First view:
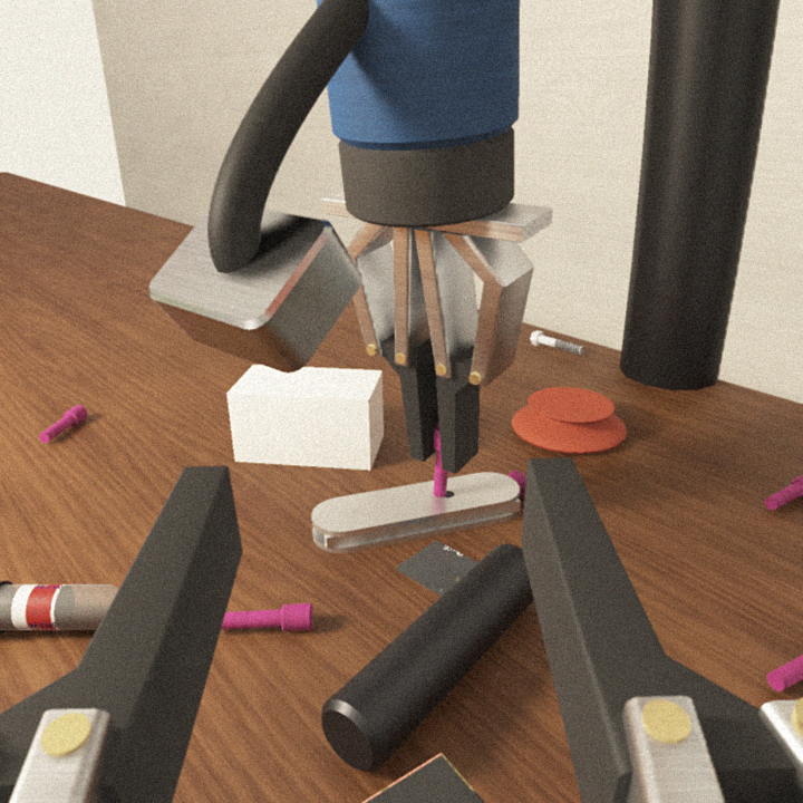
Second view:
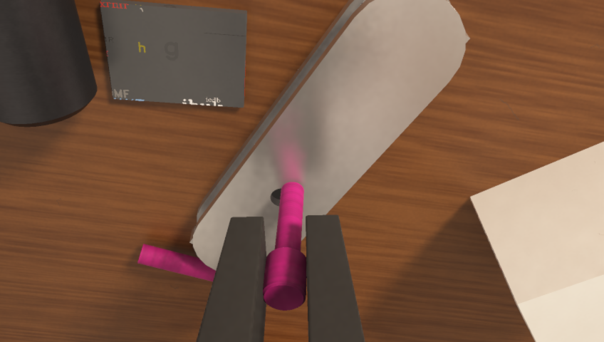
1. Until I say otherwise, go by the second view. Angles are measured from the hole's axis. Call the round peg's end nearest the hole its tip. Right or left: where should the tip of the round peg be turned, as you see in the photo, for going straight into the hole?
left
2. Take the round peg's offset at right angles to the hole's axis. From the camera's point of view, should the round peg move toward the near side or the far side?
Toward the far side.
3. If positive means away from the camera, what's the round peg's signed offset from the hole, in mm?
-2.6 mm
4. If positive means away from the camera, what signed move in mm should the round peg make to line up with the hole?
+2.6 mm
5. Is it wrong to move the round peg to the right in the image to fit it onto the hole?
Yes
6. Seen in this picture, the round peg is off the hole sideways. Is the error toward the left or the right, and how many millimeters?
Toward the right, 2.7 mm
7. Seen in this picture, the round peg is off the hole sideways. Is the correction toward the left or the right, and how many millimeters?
Toward the left, 2.7 mm
